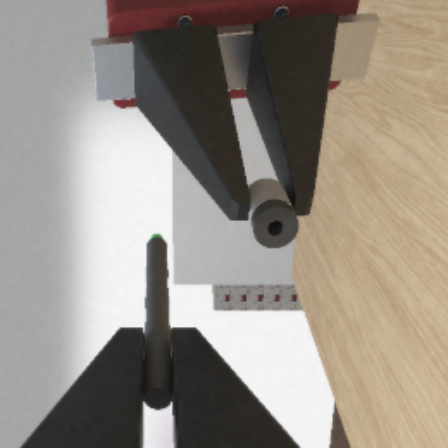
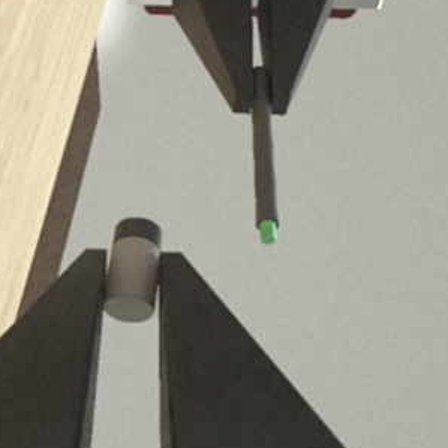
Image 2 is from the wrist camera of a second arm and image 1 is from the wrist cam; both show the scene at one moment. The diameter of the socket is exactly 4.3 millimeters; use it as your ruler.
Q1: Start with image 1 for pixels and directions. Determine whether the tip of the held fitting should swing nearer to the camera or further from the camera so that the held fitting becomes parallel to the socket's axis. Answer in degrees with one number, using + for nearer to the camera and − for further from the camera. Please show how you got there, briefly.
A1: Tip at (156, 239)
50 mm back along its center line: (157, 333)
If it were straight, that would be at (157, 333)
The difference has a component of 0.0 px further from the camera
At about 3.81 px/mm, that's 0.0 / 3.81 = 0.0 mm
Its tail end leans asin(0.0 / 50) = 0° that way
So: 0
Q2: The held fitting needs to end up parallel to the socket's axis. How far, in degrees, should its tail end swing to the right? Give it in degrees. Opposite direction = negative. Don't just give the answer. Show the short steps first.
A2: Tip at (156, 239)
50 mm back along its center line: (157, 333)
If it were straight, that would be at (157, 333)
The difference has a component of 0.0 px to the left
At about 4.48 px/mm, that's 0.0 / 4.48 = 0.0 mm
Its tail end leans asin(0.0 / 50) = 0° that way
So: 0
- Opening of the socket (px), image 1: (276, 228)
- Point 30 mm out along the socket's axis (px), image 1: (294, 278)
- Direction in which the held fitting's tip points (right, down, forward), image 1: [0.09, -0.53, 0.84]
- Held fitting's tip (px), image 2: (268, 240)
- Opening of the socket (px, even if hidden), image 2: (138, 232)
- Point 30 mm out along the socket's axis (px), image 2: (147, 155)
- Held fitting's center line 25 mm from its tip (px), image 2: (264, 172)
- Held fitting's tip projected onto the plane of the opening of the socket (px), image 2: (268, 246)
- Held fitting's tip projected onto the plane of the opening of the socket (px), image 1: (156, 236)
